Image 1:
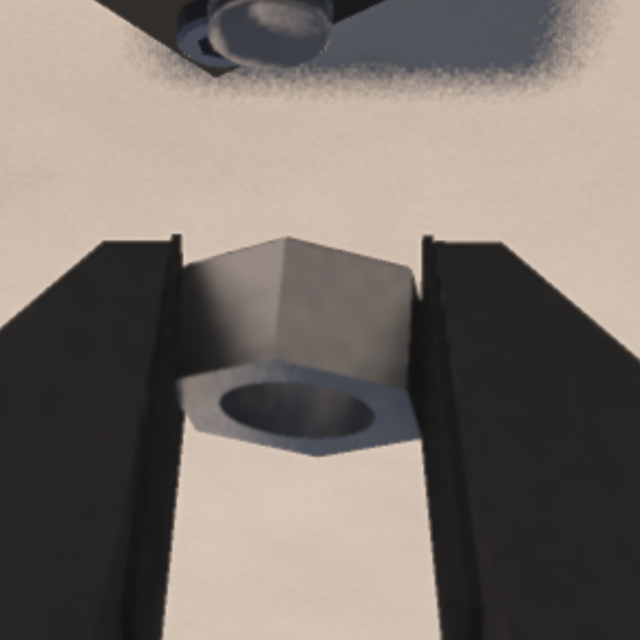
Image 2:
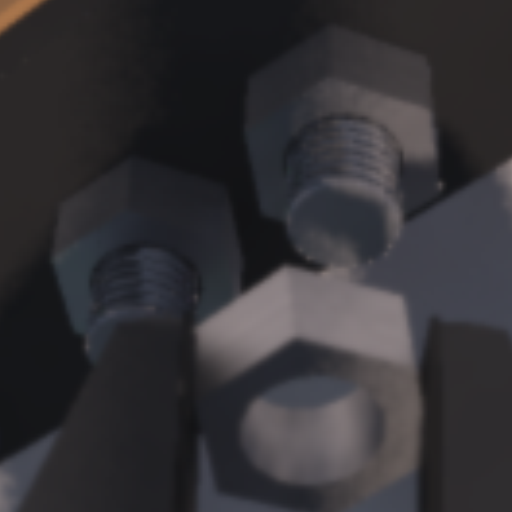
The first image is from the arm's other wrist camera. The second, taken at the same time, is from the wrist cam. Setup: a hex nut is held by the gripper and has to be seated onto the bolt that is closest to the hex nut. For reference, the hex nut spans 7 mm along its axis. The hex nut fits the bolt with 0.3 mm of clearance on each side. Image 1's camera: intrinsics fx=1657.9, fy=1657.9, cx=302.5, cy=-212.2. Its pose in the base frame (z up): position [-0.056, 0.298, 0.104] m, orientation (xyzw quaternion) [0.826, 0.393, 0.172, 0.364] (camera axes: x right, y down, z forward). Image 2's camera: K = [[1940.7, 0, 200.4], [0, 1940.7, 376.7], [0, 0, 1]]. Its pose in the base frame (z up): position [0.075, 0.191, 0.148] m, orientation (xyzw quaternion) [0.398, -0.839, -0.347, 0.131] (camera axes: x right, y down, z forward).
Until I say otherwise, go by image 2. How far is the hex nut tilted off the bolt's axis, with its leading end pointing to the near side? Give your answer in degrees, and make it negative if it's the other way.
-3
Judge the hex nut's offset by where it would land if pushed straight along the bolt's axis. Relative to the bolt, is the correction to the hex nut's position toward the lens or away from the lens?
Away from the lens
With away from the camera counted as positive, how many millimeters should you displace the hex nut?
2 mm
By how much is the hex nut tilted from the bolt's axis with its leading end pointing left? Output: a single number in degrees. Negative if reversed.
5
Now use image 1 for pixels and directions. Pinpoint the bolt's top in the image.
[269, 37]
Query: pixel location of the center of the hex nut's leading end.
[307, 290]
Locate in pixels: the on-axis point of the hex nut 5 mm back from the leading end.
[299, 378]
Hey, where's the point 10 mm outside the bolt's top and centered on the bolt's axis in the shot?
[267, 181]
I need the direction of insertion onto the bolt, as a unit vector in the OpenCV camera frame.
[0.00, -0.74, 0.68]
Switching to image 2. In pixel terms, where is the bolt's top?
[343, 226]
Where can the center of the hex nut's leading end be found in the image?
[305, 357]
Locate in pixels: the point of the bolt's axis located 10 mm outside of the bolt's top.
[342, 324]
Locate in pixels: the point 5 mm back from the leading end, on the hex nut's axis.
[311, 411]
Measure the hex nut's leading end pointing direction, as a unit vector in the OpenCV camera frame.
[-0.03, -0.65, 0.76]
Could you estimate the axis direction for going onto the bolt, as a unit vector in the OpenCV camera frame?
[0.06, -0.69, 0.73]
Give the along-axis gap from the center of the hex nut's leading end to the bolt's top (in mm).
16 mm
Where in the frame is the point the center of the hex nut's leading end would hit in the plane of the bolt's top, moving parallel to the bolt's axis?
[308, 198]
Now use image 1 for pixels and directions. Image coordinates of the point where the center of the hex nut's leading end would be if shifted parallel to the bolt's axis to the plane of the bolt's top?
[307, 57]
